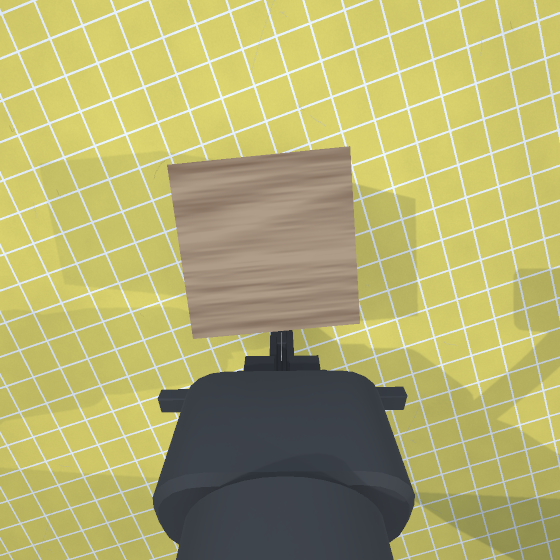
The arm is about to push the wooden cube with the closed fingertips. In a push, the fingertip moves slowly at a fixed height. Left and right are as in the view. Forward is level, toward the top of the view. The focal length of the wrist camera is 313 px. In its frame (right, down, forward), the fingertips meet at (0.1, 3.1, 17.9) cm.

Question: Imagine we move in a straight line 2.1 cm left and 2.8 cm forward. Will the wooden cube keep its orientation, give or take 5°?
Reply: No

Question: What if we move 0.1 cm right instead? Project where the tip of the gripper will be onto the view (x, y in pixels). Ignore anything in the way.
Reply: (283, 334)

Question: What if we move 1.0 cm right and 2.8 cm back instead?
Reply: (298, 379)
